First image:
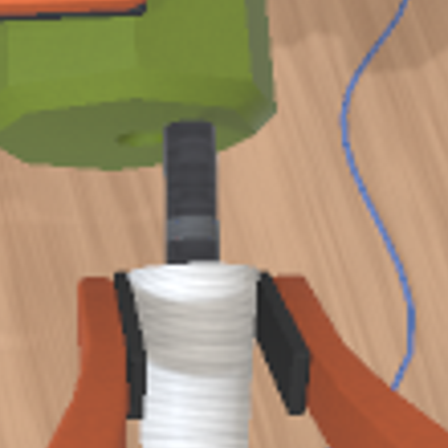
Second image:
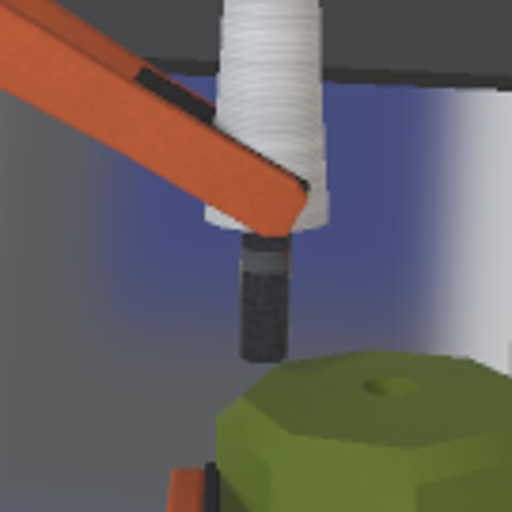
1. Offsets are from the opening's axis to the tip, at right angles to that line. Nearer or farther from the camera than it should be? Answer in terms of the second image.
farther

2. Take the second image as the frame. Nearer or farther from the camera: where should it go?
nearer

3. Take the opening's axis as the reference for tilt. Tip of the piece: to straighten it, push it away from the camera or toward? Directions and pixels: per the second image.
Toward

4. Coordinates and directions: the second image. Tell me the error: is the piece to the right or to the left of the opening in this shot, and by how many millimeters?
To the left, 13.7 millimeters
